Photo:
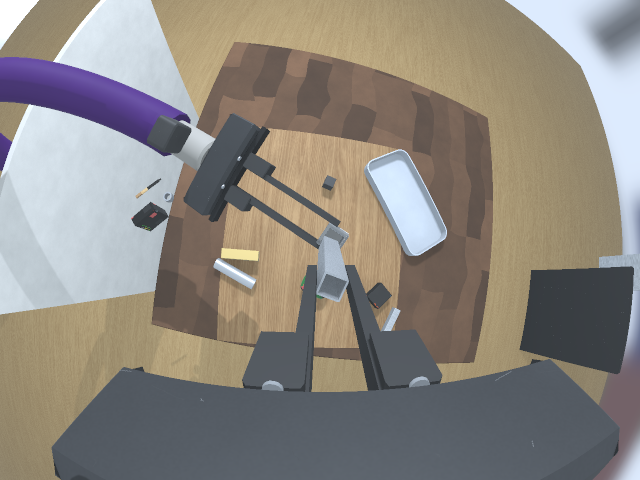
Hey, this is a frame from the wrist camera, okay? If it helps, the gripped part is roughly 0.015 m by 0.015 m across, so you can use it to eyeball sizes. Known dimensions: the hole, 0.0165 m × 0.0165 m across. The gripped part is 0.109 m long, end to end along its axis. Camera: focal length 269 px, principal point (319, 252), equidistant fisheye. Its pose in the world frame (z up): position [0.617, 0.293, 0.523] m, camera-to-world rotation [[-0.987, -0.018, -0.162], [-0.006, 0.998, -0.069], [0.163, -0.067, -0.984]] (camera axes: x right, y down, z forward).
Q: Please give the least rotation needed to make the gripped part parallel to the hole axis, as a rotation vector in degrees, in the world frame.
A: [3, 4, -2]
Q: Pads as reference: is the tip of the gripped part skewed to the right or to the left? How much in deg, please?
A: 0 deg
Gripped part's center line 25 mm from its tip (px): (328, 251)
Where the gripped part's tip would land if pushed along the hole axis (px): (328, 245)
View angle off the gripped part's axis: 13 deg
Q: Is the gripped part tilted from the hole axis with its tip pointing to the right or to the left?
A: Left
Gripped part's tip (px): (328, 245)
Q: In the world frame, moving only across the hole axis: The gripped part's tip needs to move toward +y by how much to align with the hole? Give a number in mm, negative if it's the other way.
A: -5.3
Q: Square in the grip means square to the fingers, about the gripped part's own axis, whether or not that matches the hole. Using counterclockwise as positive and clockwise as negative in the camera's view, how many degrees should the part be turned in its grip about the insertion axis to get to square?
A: +22°
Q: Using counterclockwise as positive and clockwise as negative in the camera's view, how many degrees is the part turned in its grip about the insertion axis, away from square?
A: -22°
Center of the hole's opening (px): (332, 239)
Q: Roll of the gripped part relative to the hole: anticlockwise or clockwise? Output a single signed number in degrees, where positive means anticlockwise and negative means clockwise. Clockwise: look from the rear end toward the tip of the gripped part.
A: 11
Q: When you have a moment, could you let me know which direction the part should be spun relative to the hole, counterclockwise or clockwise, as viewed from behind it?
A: Clockwise
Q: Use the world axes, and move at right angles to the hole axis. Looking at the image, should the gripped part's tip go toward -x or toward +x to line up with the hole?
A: -x
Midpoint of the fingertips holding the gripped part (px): (331, 273)
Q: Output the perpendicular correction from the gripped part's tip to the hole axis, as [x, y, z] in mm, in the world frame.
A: [-3.5, -5.3, 2.4]
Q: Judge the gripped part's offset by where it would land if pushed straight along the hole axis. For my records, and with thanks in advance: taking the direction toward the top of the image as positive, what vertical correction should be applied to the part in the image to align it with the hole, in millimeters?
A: +5.5 mm
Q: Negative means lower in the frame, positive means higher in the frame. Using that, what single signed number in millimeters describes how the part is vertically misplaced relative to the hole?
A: -5.5 mm
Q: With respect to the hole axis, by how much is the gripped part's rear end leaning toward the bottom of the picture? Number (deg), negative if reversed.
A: 3
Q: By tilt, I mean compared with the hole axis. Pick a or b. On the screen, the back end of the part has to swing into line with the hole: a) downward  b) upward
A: b
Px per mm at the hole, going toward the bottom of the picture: 1.0
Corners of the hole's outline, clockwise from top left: (330, 227), (344, 237), (334, 251), (320, 242)
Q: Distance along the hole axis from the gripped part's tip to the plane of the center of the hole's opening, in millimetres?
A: Can't tell exactly from nearly end-on: about 0 to 10 mm. A side view would help.
